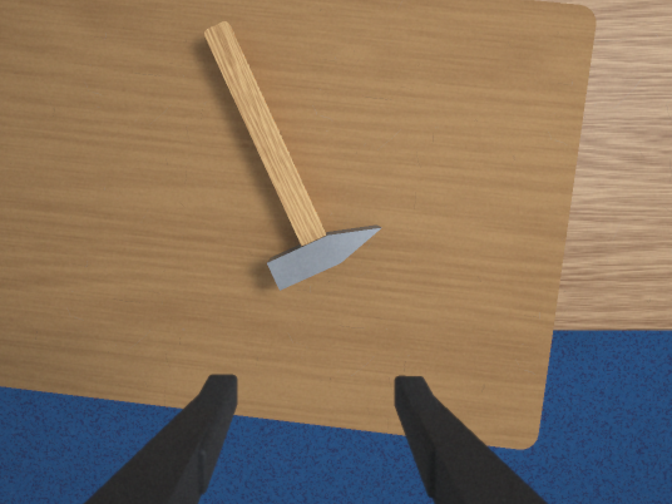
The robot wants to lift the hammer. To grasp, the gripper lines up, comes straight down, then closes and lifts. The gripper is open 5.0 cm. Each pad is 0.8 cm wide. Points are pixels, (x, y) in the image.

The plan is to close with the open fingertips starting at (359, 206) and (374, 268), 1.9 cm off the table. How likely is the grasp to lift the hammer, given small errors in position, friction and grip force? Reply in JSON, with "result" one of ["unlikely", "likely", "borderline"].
{"result": "borderline"}
